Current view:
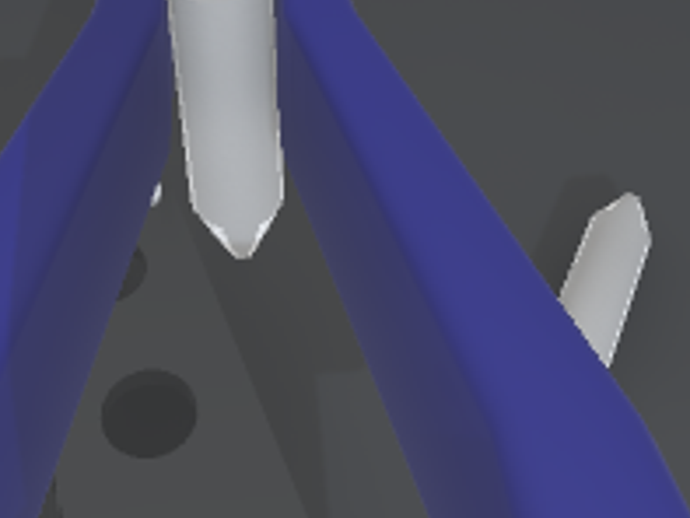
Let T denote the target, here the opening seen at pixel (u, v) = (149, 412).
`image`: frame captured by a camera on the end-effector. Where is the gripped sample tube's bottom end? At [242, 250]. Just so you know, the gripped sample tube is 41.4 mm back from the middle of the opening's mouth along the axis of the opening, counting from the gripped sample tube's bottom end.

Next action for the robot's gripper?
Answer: Tilt the gripped sample tube's rear end 3° right, pivoting on its tip. Move the gripped sample tube 15.9 mm left and 1.9 mm away from the camera. Then push it straight in.
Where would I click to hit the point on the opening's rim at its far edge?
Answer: [149, 369]
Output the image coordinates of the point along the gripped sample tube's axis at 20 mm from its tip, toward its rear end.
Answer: [233, 152]
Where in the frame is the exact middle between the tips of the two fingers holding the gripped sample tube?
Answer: [222, 9]
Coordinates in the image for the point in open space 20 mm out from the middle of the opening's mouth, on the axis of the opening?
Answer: [142, 337]
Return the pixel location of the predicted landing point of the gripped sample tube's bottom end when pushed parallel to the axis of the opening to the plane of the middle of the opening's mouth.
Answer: [243, 416]
